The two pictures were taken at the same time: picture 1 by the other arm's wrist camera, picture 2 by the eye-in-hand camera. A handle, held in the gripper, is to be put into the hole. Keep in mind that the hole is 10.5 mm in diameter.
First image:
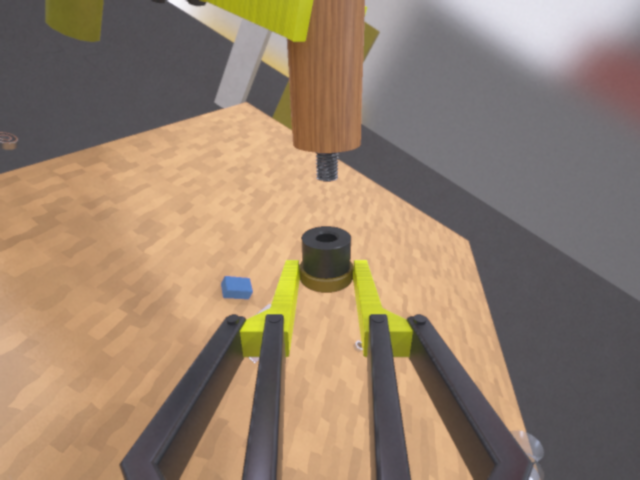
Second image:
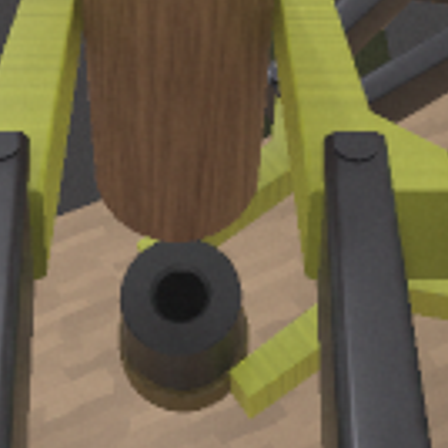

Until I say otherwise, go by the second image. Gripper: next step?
Tilt the handle's rear end 2° to the left, pivoting on its tip. Shift the handle 0.7 mm toward the viewer. Then guide it straight in.
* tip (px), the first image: (327, 178)
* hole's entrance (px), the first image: (326, 236)
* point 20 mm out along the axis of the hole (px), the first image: (326, 197)
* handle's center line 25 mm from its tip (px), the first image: (326, 119)
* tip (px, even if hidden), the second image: (177, 213)
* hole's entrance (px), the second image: (180, 293)
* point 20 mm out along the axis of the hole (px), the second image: (176, 242)
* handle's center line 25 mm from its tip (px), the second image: (177, 133)
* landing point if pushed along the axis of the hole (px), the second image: (182, 289)
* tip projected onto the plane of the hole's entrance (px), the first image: (327, 237)
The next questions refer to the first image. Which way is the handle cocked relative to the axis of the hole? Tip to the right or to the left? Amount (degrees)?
1° right
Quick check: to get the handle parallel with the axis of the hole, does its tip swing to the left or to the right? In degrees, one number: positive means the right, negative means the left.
-1
